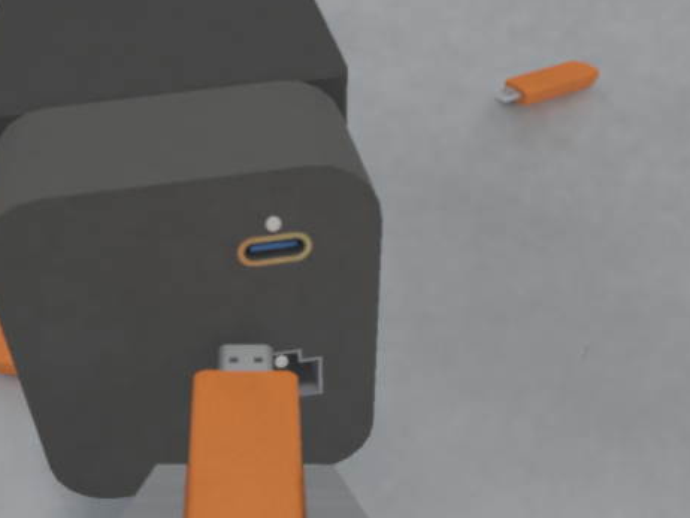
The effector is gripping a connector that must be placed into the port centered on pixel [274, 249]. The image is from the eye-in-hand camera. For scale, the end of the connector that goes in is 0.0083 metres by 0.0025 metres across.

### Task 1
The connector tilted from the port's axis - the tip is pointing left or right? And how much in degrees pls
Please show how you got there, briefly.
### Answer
Tip at [245, 349]
20 mm back along its center line: [245, 456]
If it were straight, that would be at [264, 444]
The difference has a component of 21.7 px left
At about 7.25 px/mm, that's 21.7 / 7.25 = 3.0 mm
Its rear end leans asin(3.0 / 20) = 9° that way, so its tip points right
Final answer: 9° right
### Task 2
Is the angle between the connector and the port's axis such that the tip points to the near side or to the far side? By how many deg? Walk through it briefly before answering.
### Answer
Tip at [245, 349]
20 mm back along its center line: [245, 456]
If it were straight, that would be at [264, 444]
The difference has a component of 8.5 px to the far side
At about 4.85 px/mm, that's 8.5 / 4.85 = 1.8 mm
Its rear end leans asin(1.8 / 20) = 5° that way, so its tip points to the near side
Final answer: 5° to the near side
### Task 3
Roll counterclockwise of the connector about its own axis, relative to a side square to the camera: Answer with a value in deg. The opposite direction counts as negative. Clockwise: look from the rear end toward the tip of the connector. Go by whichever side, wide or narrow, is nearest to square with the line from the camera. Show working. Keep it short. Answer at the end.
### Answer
Across its tip, its midline runs from [219, 349] to [272, 349]
Square to the camera, that would run from [219, 349] to [272, 349]
So it's rolled about 0°
Final answer: 0
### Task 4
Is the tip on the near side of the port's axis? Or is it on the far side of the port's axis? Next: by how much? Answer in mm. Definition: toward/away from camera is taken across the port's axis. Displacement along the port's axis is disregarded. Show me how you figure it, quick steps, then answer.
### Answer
Tip at [245, 349], port at [274, 249]
Gap along the axis ≈ 2.3 mm
Pushed straight in, it lands at [244, 339]
Its miss has a component of 80.9 px to the far side
Scale that way ≈ 5.31 px/mm
Offset = 80.9 / 5.31 = 15.2 mm
Final answer: 15.2 mm to the far side
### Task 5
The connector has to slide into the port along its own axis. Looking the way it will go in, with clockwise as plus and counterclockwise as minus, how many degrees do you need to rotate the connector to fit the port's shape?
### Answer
-4°
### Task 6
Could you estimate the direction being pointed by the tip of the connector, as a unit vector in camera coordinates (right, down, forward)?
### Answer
[-0.01, -0.78, 0.63]
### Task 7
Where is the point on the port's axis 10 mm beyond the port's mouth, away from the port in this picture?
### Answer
[286, 292]
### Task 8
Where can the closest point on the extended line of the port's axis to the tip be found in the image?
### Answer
[277, 258]
